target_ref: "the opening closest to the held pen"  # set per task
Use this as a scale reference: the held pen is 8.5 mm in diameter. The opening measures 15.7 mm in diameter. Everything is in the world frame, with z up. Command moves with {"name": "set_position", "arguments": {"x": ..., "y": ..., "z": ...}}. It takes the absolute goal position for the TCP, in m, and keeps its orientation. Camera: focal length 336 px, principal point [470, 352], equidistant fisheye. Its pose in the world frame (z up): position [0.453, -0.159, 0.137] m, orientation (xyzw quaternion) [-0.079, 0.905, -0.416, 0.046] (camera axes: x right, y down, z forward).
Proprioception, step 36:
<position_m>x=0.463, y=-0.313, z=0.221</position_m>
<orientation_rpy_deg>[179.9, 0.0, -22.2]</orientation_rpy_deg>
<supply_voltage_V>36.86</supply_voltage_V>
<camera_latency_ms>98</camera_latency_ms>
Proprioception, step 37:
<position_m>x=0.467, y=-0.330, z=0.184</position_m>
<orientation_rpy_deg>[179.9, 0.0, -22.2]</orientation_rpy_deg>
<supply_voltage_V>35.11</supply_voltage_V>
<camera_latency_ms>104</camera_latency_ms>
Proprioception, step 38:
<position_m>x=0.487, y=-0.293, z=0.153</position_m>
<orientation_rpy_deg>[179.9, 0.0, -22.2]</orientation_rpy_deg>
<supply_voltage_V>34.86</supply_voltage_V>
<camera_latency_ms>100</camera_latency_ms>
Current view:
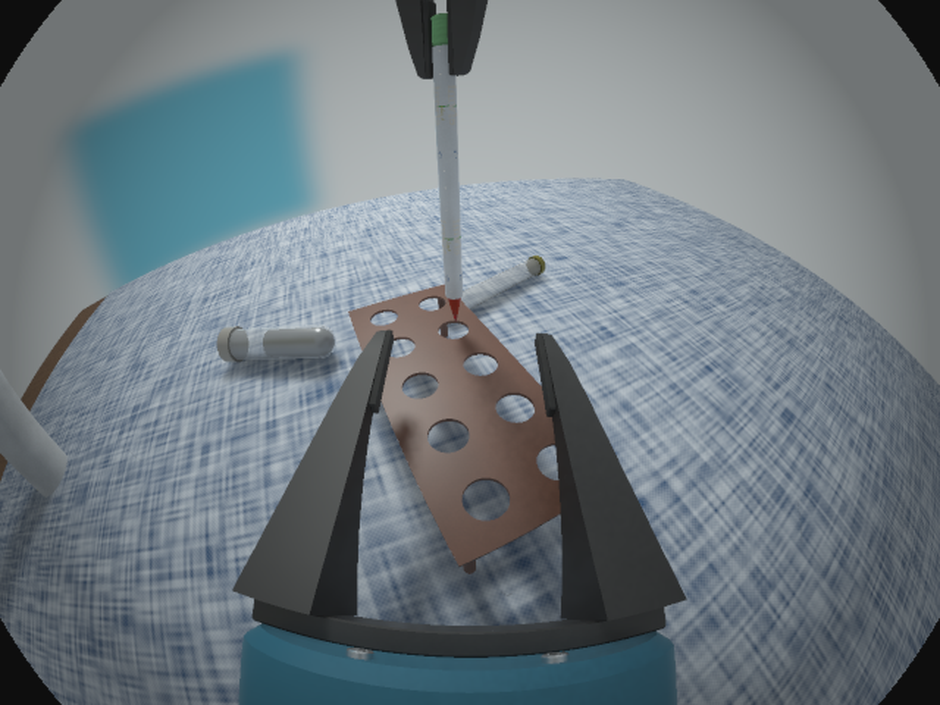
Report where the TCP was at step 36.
x=0.463, y=-0.313, z=0.221
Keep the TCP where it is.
{"name": "set_position", "arguments": {"x": 0.487, "y": -0.293, "z": 0.153}}
